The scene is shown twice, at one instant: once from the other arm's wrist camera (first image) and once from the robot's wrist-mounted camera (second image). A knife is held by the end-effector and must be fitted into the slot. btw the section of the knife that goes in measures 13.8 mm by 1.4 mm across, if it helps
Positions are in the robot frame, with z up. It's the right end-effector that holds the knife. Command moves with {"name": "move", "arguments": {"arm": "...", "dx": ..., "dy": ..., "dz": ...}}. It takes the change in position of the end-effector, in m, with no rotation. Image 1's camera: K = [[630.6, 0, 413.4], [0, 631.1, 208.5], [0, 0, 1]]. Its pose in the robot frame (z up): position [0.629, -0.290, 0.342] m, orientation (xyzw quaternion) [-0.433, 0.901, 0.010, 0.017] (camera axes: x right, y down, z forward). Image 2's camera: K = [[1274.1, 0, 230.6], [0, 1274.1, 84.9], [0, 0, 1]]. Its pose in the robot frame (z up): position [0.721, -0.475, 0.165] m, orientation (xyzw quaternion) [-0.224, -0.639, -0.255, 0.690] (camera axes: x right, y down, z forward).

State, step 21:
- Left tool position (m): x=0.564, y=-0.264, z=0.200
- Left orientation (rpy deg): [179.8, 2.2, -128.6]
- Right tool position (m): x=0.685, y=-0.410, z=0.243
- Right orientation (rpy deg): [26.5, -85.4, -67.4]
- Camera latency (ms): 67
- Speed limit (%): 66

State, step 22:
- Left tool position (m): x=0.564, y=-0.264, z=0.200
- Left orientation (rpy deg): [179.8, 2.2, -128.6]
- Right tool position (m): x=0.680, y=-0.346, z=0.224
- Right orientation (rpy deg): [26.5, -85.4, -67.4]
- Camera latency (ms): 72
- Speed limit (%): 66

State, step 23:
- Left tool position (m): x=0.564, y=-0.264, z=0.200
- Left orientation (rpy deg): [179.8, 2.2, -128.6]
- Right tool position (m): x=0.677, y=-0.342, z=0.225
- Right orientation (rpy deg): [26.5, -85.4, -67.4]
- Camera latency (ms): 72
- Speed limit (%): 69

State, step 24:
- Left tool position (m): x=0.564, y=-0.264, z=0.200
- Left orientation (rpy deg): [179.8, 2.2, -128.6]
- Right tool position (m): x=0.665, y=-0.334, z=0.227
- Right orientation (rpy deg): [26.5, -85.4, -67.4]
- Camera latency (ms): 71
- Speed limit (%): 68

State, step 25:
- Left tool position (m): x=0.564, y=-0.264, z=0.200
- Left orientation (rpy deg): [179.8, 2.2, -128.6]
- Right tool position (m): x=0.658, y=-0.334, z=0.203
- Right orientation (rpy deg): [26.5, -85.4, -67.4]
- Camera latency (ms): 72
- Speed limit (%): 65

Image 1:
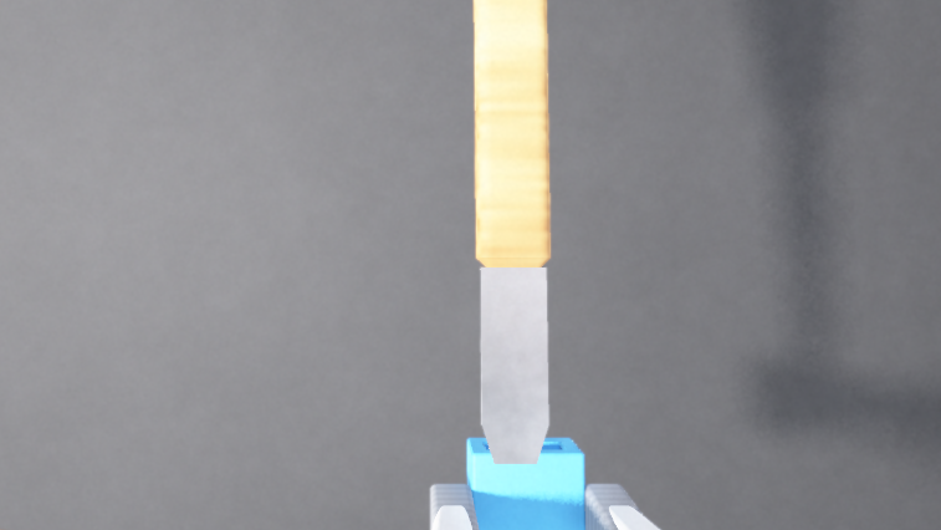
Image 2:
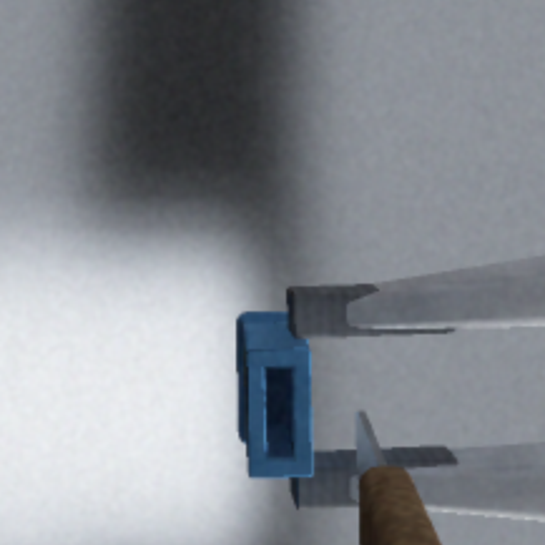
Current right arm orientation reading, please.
[26.5, -85.4, -67.4]
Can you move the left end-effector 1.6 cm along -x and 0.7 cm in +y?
{"name": "move", "arguments": {"arm": "left", "dx": -0.016, "dy": 0.007, "dz": 0.000}}
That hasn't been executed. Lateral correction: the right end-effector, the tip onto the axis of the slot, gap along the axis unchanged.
{"name": "move", "arguments": {"arm": "right", "dx": -0.003, "dy": -0.002, "dz": -0.015}}
